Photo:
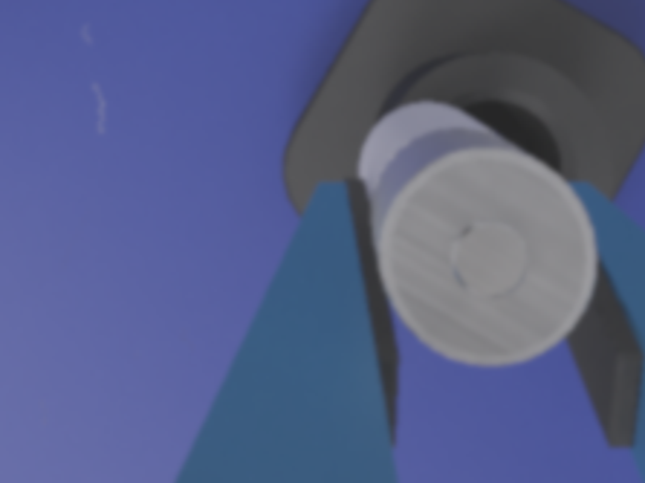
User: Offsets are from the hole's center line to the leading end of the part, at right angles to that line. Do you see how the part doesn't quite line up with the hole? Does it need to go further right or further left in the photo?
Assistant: It needs to go further right.
